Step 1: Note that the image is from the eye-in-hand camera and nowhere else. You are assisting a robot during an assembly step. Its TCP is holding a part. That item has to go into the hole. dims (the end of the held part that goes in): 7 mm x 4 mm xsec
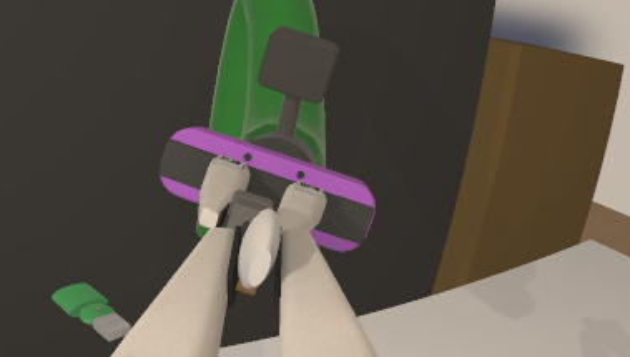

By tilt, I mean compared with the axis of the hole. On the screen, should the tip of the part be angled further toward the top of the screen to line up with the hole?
Yes

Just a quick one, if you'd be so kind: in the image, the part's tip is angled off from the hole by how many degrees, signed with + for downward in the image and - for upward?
+2°

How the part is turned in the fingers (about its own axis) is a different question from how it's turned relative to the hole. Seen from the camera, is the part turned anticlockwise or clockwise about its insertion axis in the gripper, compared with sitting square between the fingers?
Clockwise

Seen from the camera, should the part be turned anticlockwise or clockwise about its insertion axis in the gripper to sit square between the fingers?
Anticlockwise

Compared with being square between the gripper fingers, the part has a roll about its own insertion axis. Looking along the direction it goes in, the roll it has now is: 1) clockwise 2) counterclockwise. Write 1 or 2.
1

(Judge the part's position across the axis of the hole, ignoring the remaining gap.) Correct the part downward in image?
Yes

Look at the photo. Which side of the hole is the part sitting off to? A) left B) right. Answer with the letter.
B

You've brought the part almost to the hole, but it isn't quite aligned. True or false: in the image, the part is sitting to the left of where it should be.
False
